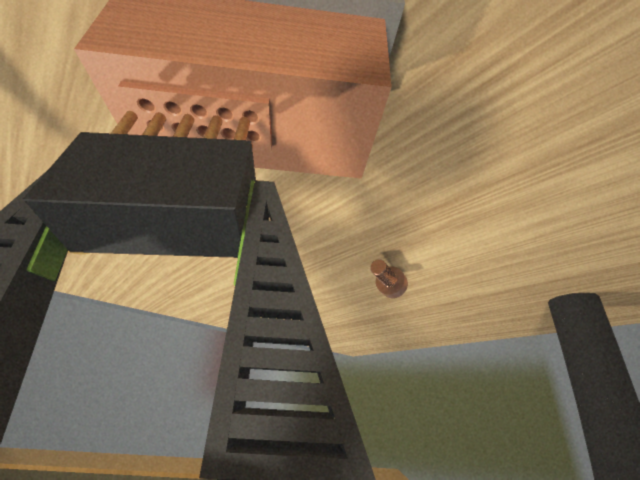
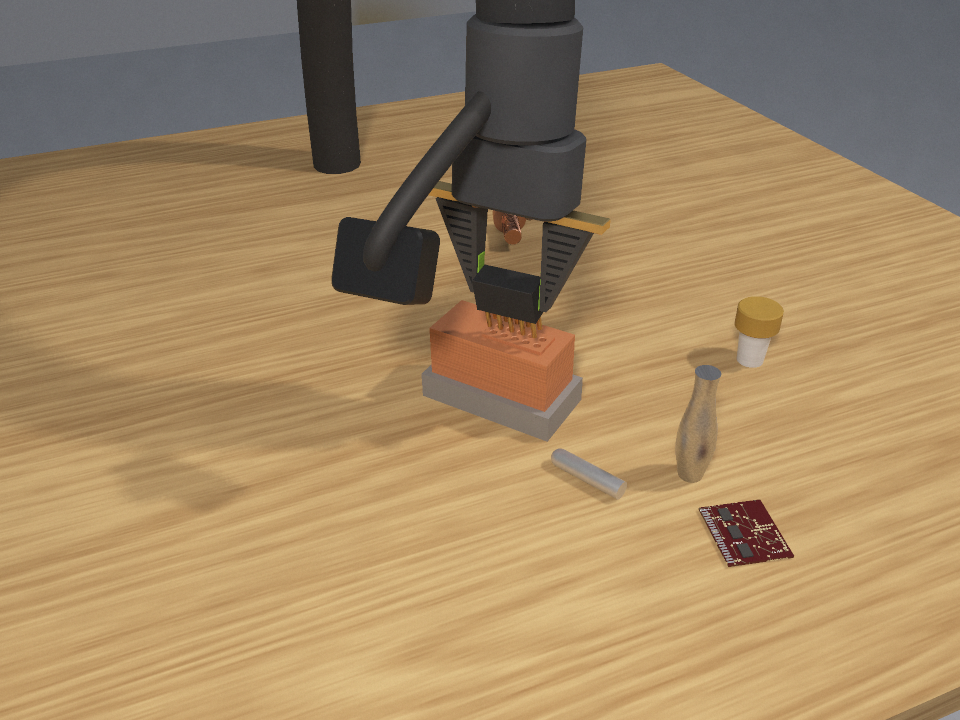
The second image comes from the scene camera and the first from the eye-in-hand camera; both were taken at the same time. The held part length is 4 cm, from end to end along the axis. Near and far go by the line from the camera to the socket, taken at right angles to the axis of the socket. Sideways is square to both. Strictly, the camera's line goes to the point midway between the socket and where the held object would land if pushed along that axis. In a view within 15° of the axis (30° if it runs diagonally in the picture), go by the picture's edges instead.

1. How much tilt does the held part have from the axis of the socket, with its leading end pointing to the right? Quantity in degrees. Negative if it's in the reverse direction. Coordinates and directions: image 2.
7

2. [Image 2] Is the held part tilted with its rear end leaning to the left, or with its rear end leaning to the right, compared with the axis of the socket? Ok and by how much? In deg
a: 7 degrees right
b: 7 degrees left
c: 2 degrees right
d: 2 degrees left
b

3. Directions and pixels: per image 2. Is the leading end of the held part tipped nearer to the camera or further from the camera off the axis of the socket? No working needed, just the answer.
Further

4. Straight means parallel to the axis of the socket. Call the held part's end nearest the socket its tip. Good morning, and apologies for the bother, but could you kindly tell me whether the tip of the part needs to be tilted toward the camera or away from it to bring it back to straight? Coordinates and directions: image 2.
Toward

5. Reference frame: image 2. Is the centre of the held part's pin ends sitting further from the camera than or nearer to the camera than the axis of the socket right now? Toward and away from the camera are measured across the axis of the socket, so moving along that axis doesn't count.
Nearer

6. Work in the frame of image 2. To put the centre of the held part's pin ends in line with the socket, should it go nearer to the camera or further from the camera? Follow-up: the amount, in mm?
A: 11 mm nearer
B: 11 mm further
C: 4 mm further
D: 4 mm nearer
C

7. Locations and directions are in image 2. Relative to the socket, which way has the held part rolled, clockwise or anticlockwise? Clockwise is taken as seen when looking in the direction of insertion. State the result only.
Anticlockwise

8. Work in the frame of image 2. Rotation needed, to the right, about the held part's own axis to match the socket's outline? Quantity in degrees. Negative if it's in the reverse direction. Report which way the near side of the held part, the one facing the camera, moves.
-2

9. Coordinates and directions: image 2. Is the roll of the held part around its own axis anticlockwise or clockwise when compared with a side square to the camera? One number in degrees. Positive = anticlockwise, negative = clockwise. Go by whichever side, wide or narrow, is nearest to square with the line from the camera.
-32
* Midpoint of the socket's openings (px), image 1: (201, 122)
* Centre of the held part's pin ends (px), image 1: (192, 131)
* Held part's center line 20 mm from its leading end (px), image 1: (172, 174)
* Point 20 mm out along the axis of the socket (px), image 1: (186, 169)
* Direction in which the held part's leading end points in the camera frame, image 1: [0.00, -0.77, 0.64]
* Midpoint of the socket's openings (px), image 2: (517, 335)
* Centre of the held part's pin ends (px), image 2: (514, 327)
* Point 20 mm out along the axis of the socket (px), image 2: (518, 309)
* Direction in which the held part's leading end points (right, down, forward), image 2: [0.14, 0.71, 0.69]
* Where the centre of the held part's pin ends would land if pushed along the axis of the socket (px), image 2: (514, 338)
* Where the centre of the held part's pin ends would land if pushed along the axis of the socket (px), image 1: (199, 111)
